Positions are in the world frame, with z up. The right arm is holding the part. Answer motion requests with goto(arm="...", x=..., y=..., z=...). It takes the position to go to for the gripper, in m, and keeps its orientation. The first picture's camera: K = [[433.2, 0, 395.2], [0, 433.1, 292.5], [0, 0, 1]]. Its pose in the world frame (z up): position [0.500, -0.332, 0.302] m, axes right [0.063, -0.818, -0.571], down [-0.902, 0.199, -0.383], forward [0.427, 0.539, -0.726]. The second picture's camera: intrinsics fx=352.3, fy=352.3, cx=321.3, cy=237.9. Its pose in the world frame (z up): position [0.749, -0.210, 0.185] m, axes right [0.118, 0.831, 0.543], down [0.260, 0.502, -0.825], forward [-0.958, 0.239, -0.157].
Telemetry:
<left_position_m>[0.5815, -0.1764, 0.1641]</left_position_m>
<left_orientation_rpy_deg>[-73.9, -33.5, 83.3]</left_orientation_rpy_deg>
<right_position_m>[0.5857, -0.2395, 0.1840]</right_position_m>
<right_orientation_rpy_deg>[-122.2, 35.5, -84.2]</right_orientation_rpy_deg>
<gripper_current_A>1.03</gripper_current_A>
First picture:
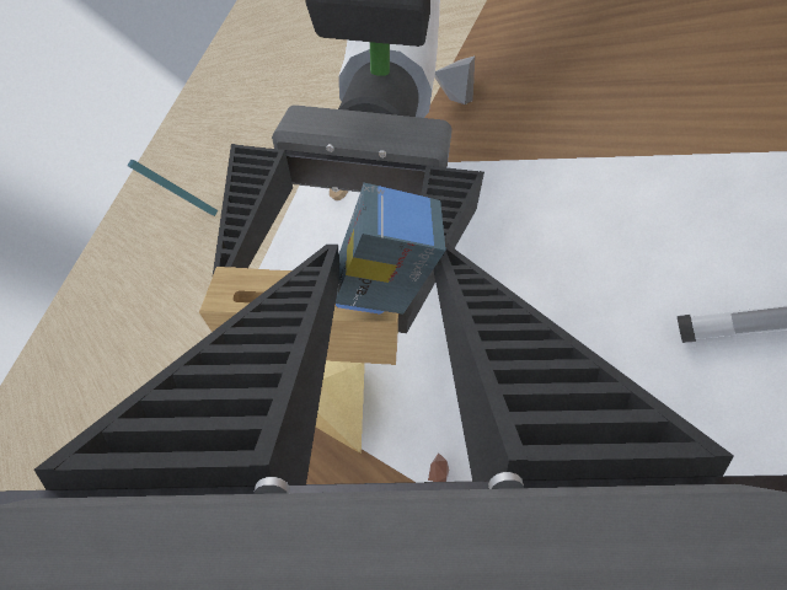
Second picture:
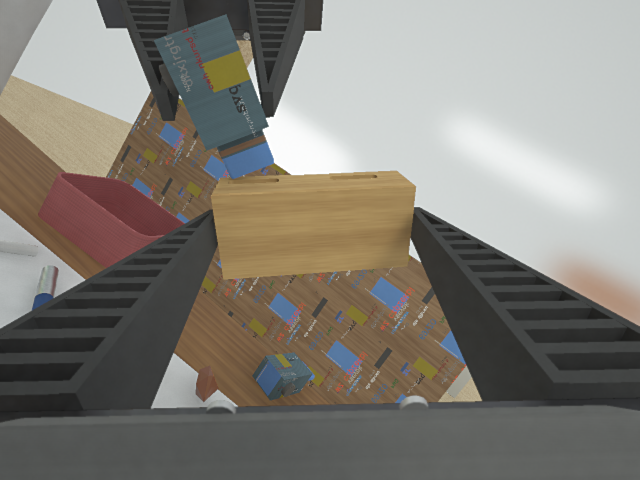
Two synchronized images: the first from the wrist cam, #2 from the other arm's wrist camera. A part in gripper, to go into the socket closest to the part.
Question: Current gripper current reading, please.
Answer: 1.03 A

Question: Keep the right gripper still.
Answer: goto(arm="right", x=0.5857, y=-0.2395, z=0.1840)

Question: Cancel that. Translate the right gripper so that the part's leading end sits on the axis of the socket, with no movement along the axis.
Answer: goto(arm="right", x=0.5899, y=-0.2390, z=0.1834)
